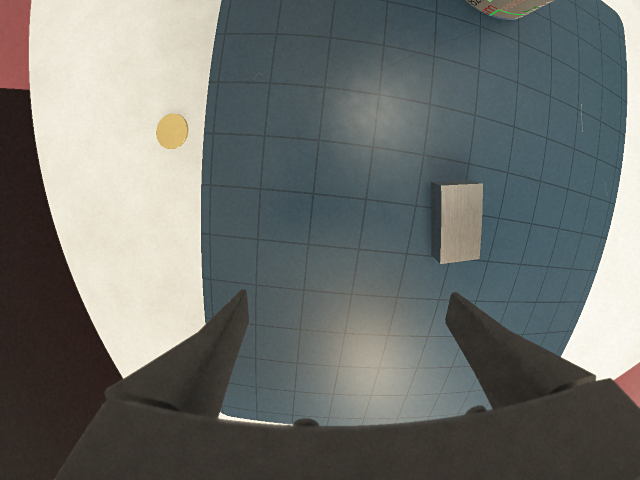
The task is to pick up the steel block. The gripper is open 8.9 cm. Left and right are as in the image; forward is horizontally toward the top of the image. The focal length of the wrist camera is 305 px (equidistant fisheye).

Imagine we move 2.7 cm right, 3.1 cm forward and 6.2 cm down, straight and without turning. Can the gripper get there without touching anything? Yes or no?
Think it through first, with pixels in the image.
Path of the gripper's tip: (351, 308) to (388, 208)
Height above the table: 5.8 cm to -0.3 cm
After 5.2 cm, a finger hits the steel block at (453, 245).
Answer: No

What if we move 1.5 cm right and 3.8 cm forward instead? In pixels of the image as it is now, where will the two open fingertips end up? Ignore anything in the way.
(278, 219) and (491, 226)

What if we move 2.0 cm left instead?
(205, 303) and (407, 309)

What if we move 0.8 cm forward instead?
(246, 288) and (451, 290)

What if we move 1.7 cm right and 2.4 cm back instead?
(289, 351) and (468, 346)

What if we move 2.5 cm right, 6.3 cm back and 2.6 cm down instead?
(309, 374) and (449, 369)

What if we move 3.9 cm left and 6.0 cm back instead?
(193, 394) and (354, 404)

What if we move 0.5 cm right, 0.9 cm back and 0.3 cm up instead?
(260, 326) and (456, 326)
